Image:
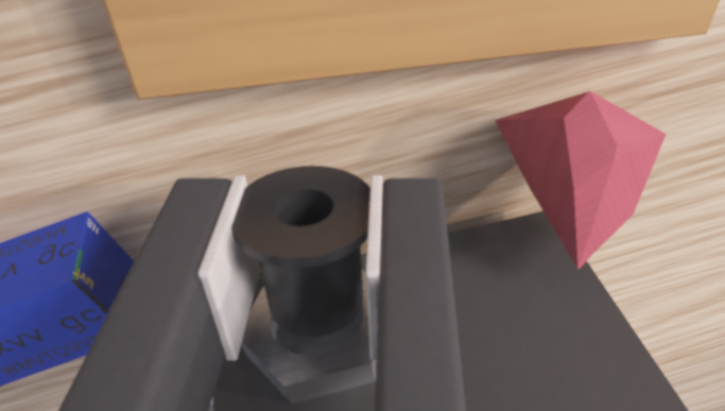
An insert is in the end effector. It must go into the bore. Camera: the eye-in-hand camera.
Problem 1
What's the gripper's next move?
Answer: Swing the insert's back end 6° left and 2° to the near side, pivoting on its leading end. Move the insert 1 mm left. Then guide it straight in.
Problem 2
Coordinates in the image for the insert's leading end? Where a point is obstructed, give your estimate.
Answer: (316, 299)
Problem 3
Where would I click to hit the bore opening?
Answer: (317, 314)
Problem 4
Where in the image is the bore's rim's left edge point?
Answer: (270, 329)
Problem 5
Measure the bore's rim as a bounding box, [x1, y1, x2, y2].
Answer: [270, 278, 363, 355]
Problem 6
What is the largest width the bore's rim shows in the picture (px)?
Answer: 96 px
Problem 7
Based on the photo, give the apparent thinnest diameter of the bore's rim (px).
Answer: 74 px
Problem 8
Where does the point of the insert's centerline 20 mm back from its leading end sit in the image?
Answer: (305, 219)
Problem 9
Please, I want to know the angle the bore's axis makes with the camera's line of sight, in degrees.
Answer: 38°
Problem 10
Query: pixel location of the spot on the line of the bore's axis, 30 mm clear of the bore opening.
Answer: (282, 202)
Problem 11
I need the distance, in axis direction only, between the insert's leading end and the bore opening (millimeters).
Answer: 4 mm
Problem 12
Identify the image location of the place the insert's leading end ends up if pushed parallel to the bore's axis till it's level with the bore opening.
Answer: (320, 312)
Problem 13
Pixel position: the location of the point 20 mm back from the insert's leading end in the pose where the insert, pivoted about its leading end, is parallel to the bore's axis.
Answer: (294, 225)
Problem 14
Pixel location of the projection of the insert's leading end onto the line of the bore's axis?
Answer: (313, 302)
